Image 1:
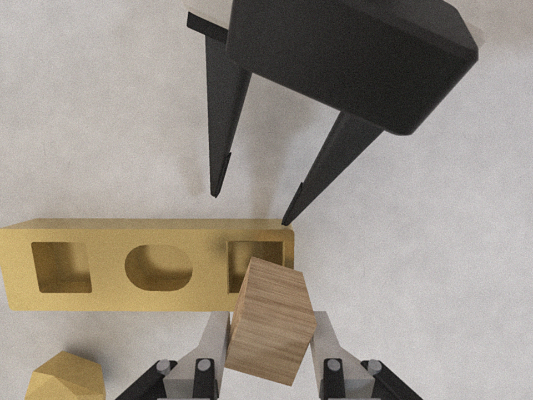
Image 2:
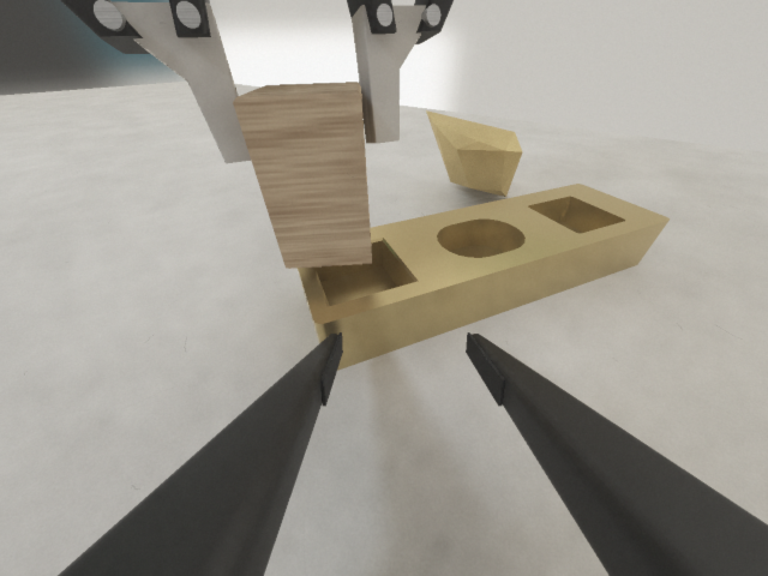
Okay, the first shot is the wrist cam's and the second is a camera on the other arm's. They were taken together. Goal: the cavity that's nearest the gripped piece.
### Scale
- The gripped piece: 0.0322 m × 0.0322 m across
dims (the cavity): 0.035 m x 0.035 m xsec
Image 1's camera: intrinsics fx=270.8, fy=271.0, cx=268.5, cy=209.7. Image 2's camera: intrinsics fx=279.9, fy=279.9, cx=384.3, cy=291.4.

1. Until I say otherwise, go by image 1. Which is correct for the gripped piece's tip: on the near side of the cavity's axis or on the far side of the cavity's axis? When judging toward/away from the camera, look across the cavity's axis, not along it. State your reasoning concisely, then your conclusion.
Image 1: tip at (268, 287), cavity at (255, 268)
Image 2: tip at (332, 244), cavity at (359, 266)
Let g be the gap along the axis, d the offset away from image 1's camera, and s the offset to the right in image 1
s ≈ 9.0 mm
In image 1 it looks 9.9 mm out along the axis: 0.4 g + 0.91 d - 0.06 s = 9.9
In image 2 it looks 10.1 mm out along the axis: 0.81 g + 0.58 d - 0.11 s = 10.1
Solving: g = 8.0 mm, d = 8.0 mm
Final answer: far side
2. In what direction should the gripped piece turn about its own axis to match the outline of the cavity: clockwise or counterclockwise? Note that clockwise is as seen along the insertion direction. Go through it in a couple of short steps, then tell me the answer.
Across its tip, its midline runs from (245, 279) to (291, 294)
Matched to the cavity, that would run from (244, 287) to (293, 287)
So it's rolled about 19° clockwise
Final answer: counterclockwise
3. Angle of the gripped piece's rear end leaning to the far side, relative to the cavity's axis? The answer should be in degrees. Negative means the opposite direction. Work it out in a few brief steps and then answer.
If it were straight, the gripped piece would be seen about 27° from end-on
It's seen about 28° from end-on
Its rear end leans 28 - 27 = 1° to the far side, so its tip points to the near side
Final answer: 1
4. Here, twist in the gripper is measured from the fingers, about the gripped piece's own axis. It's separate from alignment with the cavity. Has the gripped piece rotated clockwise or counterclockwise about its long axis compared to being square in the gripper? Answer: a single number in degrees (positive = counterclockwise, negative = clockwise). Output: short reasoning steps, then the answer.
Across its tip, its midline runs from (245, 279) to (291, 294)
Square in the fingers, that would run from (244, 287) to (293, 287)
So it's rolled about 19° clockwise
Final answer: -19
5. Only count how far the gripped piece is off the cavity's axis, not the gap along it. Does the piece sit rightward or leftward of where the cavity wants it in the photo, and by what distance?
Rightward, 9.0 mm
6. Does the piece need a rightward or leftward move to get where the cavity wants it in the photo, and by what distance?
Leftward, 9.0 mm
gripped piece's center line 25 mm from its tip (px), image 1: (268, 309)
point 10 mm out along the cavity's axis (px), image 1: (254, 275)
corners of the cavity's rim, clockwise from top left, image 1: (227, 242), (283, 242), (282, 294), (229, 293)
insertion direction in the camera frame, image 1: [0.01, -0.20, 0.98]
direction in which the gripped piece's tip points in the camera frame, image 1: [0.00, -0.20, 0.98]
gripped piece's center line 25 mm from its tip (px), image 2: (322, 185)
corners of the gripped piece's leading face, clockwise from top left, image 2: (301, 229), (368, 225), (369, 263), (289, 268)
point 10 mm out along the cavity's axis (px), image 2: (357, 246)
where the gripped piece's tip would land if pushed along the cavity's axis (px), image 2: (335, 261)
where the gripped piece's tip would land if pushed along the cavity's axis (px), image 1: (268, 280)
